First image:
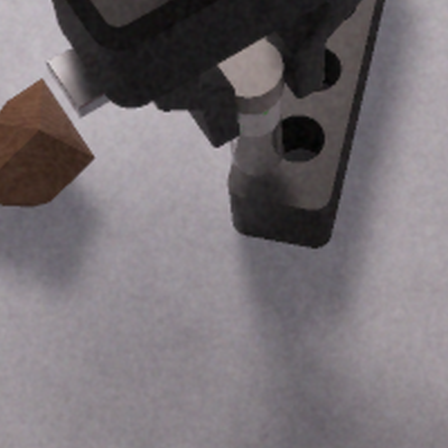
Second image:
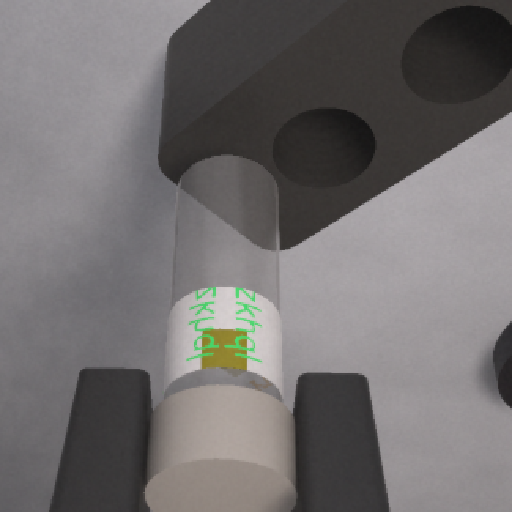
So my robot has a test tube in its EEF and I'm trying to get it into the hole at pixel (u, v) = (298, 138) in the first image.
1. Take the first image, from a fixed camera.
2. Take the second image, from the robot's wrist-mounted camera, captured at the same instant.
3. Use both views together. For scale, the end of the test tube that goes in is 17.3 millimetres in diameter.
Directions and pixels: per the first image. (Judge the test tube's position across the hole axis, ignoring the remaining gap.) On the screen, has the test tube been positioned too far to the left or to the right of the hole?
It has been positioned too far to the left.
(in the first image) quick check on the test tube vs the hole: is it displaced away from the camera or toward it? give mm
toward the camera, 9 mm
